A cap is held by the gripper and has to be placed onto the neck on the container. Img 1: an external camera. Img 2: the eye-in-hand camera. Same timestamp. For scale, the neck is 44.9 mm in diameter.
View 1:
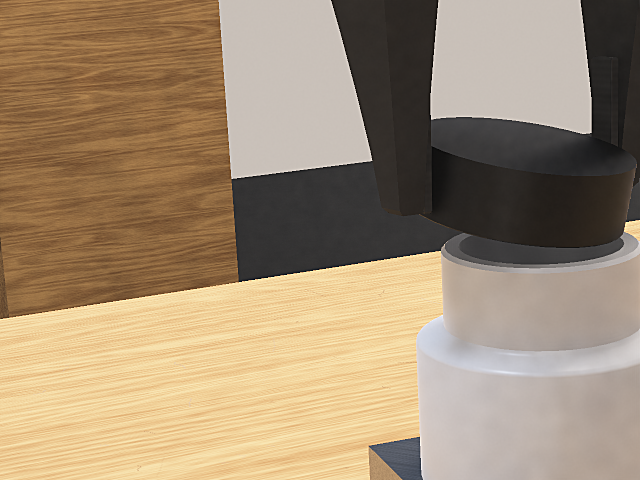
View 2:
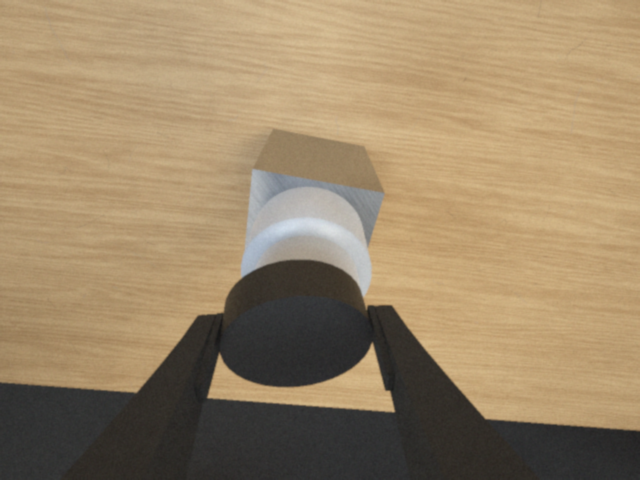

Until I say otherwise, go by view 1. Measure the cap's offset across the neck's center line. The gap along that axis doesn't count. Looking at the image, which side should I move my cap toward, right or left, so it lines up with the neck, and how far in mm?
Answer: Right, 6 mm

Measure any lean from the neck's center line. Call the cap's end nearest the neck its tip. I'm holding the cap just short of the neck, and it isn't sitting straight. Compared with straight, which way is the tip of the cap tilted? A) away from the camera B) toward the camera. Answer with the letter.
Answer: A

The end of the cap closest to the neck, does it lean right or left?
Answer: It leans left.

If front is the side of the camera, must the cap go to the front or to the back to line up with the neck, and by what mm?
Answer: To the front, 3 mm.

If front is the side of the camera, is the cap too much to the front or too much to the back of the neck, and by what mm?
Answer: Too much to the back, 3 mm.
